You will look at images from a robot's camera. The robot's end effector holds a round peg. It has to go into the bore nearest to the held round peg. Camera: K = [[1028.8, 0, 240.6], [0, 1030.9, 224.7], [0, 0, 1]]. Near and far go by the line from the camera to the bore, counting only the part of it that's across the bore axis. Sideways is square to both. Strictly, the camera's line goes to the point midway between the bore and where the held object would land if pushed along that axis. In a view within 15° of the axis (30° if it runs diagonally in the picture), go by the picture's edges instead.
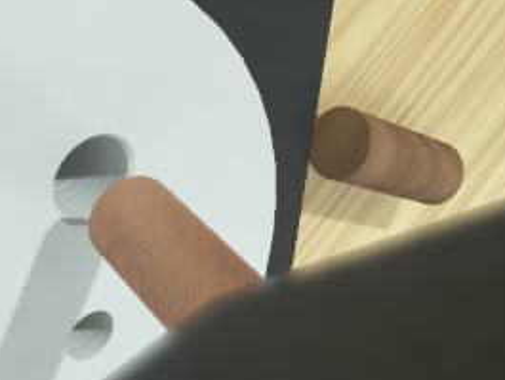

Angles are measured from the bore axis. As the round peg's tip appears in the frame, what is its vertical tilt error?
Tip tilted up
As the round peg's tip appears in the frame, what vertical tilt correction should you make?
Tip tilted down
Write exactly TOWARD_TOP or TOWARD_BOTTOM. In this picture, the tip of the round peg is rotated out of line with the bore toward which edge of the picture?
TOWARD_TOP
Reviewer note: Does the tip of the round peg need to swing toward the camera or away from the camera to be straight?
The tip needs to swing 10° toward the camera.
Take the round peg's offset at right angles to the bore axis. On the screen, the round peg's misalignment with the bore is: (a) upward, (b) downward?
(b) downward
